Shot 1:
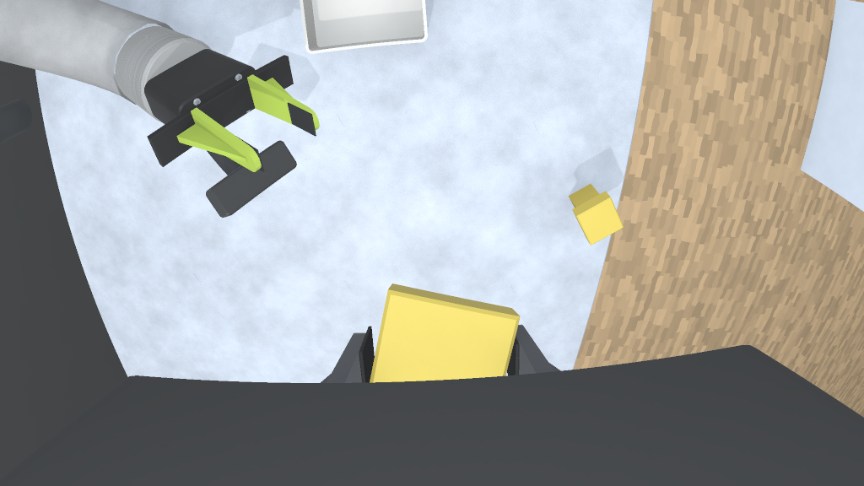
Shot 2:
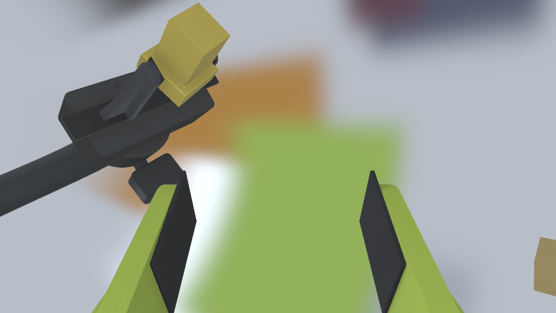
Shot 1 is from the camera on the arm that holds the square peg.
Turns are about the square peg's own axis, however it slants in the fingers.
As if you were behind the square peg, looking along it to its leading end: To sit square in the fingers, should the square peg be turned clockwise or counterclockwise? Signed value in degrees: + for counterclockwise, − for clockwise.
14.8
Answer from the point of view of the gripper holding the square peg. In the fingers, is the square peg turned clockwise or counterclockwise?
clockwise
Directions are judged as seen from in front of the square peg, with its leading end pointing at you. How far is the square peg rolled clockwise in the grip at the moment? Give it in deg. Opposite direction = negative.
-14.8
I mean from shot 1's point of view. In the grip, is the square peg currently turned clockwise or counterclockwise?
clockwise
